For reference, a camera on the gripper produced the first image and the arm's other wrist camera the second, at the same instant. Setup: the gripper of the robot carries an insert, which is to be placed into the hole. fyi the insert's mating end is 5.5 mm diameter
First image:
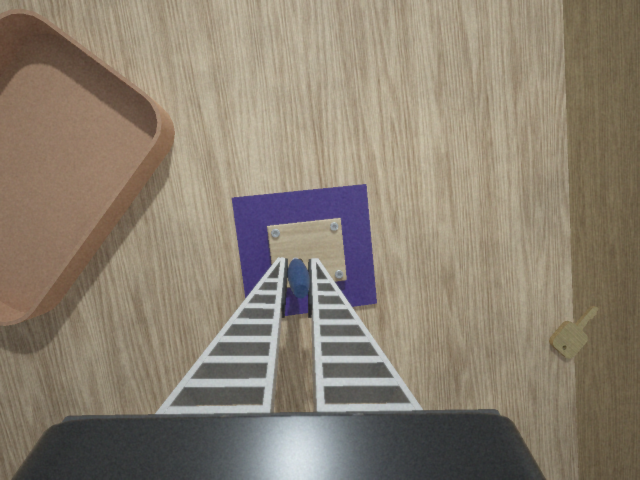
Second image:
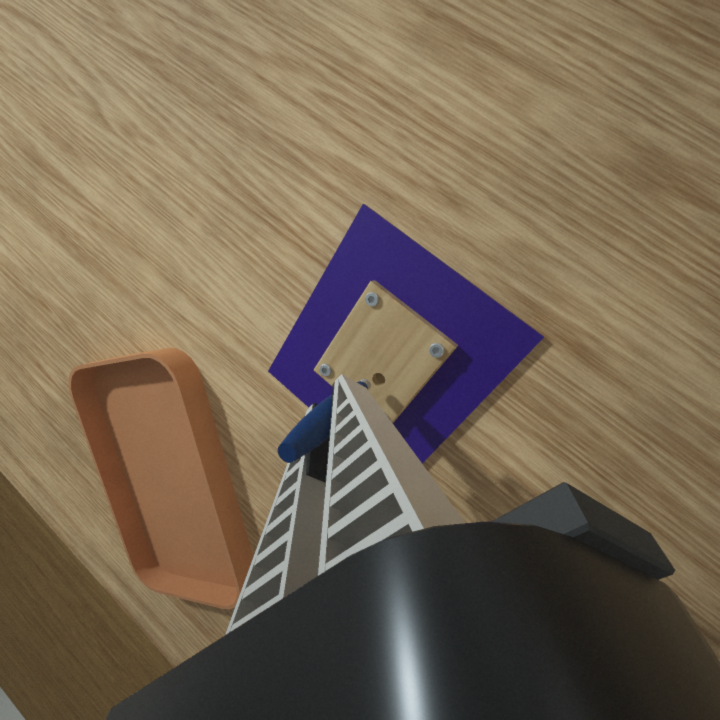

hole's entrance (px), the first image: [298, 262]
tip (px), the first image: [295, 261]
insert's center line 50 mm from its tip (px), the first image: [299, 281]
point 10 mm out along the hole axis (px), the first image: [299, 265]
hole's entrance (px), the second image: [378, 379]
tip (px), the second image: [365, 384]
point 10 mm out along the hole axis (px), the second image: [370, 386]
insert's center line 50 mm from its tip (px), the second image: [310, 432]
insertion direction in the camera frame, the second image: [0.40, -0.24, 0.89]
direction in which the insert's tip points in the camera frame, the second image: [0.36, -0.24, 0.90]
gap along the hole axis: 8.2 mm
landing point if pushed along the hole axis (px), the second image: [371, 379]
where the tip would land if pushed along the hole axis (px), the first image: [295, 259]

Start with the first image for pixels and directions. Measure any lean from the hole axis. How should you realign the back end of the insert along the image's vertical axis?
Tilt it up

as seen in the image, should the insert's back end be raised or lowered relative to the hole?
it should be raised.

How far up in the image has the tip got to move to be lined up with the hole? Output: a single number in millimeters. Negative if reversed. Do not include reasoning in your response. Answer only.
-2.3

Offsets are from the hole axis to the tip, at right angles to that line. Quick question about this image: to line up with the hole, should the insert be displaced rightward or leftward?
It should be displaced rightward.

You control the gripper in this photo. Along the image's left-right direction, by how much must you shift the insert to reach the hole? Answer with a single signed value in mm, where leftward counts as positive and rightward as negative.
-2.4 mm

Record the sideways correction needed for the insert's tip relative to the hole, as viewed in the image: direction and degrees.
Right, 2°
